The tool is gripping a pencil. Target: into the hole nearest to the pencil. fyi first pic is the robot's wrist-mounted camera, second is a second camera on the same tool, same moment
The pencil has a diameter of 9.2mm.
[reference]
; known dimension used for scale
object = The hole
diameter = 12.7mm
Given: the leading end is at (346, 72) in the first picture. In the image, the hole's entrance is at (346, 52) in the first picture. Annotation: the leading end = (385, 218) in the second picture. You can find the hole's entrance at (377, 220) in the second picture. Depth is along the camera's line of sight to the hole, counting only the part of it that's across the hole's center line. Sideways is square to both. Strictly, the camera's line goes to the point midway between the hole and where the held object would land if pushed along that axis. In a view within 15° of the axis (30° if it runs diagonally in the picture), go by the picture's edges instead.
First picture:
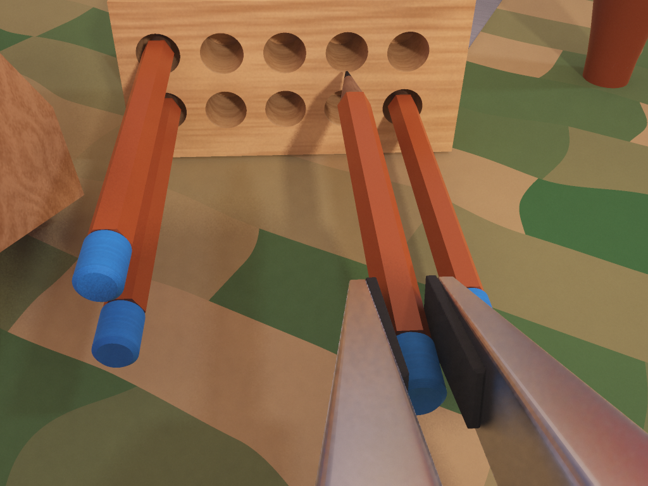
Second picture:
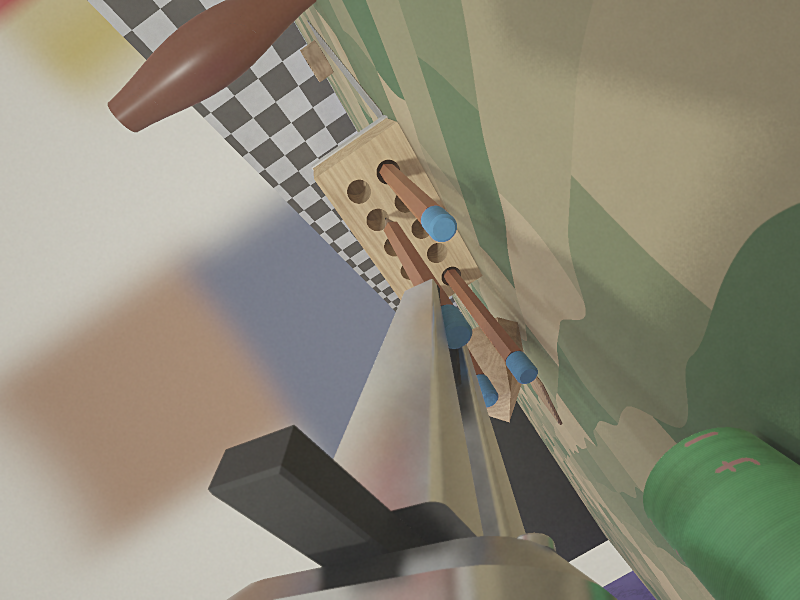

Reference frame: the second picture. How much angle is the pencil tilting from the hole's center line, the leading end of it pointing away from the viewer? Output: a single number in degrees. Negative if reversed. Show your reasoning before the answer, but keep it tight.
If it were straight, the pencil would be seen about 19° from end-on
It's seen about 19° from end-on
Its rear end leans 19 - 19 = 0°
=> 0
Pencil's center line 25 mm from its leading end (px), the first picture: (356, 113)
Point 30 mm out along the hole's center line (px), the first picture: (358, 100)
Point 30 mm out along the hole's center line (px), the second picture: (387, 237)
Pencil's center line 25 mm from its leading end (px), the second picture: (394, 232)
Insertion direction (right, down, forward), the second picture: [-0.20, -0.44, 0.87]
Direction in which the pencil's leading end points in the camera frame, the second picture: [-0.20, -0.44, 0.87]
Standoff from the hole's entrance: 4.3 mm
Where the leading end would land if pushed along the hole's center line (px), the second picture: (384, 216)
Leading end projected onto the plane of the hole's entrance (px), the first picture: (345, 65)
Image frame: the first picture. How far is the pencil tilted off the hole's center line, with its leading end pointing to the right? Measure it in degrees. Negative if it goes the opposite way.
0
